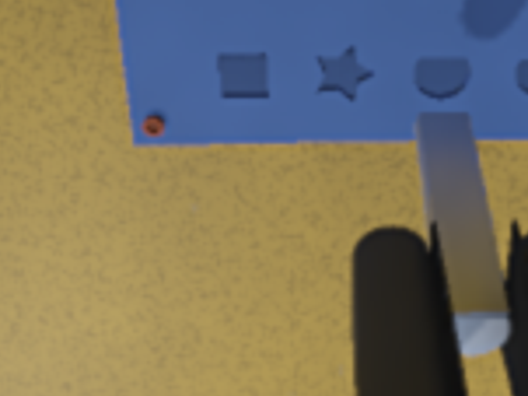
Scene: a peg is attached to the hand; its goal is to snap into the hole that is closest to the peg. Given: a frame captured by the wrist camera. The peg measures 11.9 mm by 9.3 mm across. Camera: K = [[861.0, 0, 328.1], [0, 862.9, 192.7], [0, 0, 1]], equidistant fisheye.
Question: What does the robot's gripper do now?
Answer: Swing the peg's rear end 3° right and 4° toward the camera, pivoting on its leading end. Shift the peg 2.9 mm right and 3.5 mm toward the camera. Then push it straight in.
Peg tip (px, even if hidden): (442, 125)
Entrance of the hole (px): (442, 73)
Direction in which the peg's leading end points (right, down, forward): [0.02, -0.59, 0.81]
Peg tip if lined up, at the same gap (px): (452, 106)
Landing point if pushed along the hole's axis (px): (433, 90)
